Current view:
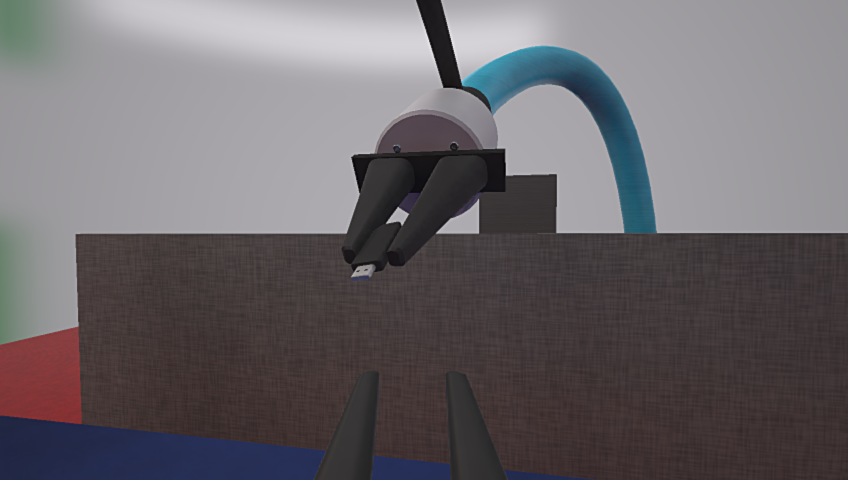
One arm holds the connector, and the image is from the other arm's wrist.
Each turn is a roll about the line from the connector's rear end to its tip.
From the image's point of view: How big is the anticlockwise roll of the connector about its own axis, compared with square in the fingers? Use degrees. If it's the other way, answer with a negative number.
+12
